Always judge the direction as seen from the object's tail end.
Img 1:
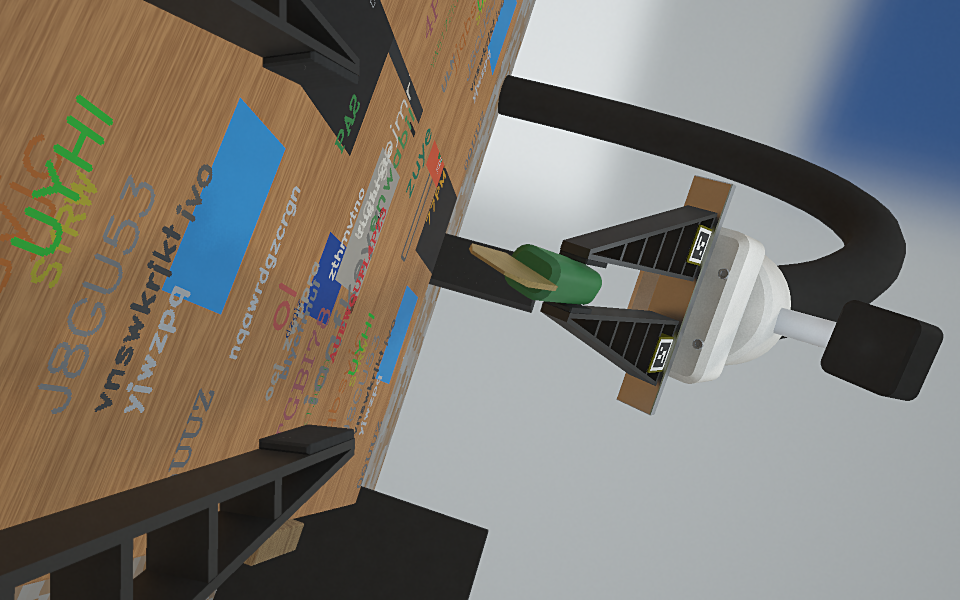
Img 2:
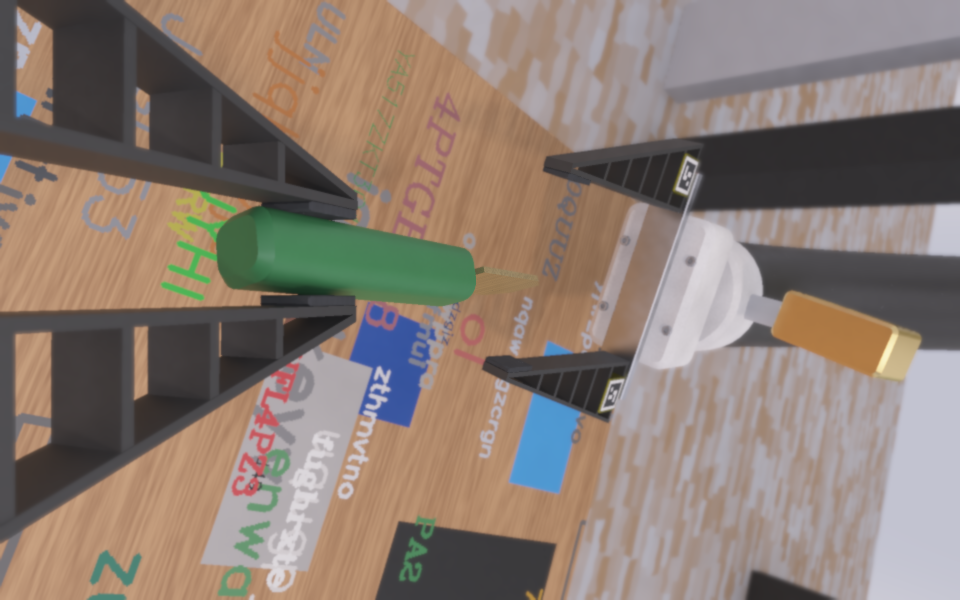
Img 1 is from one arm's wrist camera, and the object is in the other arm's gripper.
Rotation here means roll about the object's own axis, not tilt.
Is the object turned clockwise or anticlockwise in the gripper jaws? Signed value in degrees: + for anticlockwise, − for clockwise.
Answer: 13
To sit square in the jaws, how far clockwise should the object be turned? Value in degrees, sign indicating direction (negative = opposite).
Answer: 13
